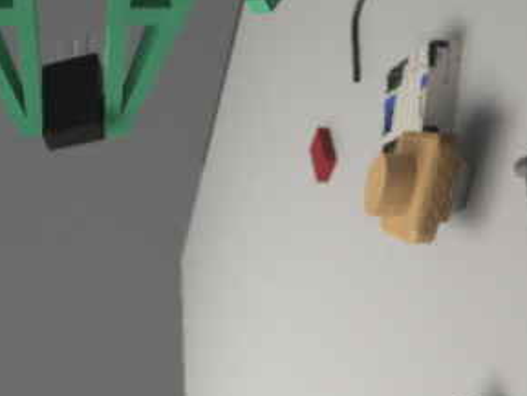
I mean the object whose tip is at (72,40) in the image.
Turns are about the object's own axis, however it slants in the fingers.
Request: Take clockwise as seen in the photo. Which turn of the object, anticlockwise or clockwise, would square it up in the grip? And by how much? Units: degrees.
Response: clockwise, 16 deg
